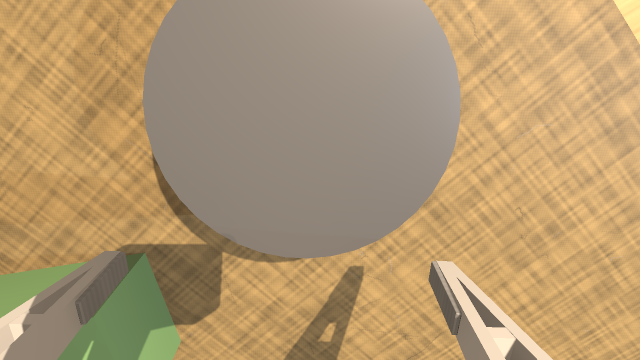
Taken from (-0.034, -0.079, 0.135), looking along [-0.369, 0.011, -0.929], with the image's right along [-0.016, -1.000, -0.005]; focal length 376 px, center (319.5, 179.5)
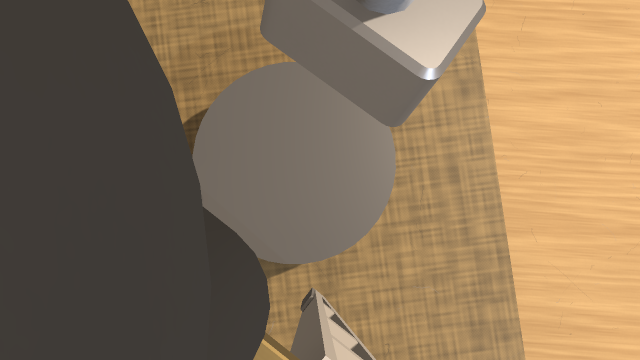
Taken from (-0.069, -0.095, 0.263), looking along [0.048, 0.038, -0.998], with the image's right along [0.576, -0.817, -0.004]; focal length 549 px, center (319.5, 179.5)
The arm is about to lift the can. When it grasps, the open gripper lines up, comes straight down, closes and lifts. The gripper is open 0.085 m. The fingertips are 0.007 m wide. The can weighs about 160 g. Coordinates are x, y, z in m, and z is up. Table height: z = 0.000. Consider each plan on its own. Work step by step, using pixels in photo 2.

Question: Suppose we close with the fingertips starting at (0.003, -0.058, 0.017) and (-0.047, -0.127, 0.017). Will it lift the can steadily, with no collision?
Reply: Open fingertips: (347, 37) and (408, 214)
Their height above the table: 0.017 m
Way in: clear.
The fingers overlap it by 0.018 m from their tips.
They only catch its edge, so the first finger pushes it aside.
Answer: No

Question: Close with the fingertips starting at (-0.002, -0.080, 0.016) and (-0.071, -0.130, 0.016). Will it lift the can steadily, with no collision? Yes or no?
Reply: Open fingertips: (380, 75) and (382, 263)
Their height above the table: 0.016 m
Way in: clear.
The fingers overlap it by 0.019 m from their tips.
They only catch its edge, so the first finger pushes it aside.
Answer: No
